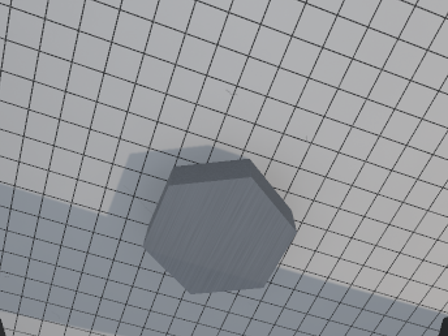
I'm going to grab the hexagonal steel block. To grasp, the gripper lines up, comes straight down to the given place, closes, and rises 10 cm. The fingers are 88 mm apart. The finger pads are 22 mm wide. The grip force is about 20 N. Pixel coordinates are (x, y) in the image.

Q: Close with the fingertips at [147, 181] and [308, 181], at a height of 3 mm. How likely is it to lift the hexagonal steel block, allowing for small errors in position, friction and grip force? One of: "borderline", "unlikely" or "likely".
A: borderline
